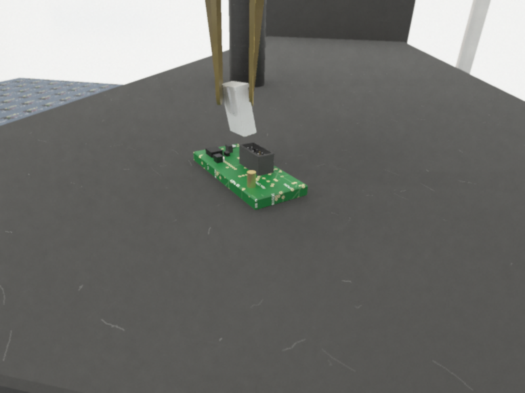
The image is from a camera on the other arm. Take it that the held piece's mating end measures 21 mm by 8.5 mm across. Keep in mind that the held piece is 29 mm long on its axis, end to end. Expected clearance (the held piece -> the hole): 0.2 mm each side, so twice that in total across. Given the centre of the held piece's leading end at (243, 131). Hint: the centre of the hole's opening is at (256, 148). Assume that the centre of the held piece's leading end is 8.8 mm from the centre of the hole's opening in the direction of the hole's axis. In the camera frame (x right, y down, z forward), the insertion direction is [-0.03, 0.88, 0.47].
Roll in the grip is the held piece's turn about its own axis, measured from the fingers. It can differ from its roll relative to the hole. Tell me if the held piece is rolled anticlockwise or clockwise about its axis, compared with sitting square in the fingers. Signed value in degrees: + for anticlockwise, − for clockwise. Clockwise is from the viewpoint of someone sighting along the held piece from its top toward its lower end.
29

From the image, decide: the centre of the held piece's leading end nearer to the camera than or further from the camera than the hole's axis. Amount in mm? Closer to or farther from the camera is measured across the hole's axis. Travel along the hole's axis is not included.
Further, 5.2 mm

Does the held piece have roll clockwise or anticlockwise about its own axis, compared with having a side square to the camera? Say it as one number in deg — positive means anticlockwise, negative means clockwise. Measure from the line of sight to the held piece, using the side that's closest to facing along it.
23
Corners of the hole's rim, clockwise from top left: (241, 144), (253, 142), (272, 152), (259, 155)
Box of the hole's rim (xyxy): [241, 142, 272, 155]
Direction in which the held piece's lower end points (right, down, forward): [0.17, 0.87, 0.46]
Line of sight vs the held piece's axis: 74 degrees
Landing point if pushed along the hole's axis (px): (243, 145)
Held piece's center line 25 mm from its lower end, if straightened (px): (243, 89)
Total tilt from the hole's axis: 11 degrees
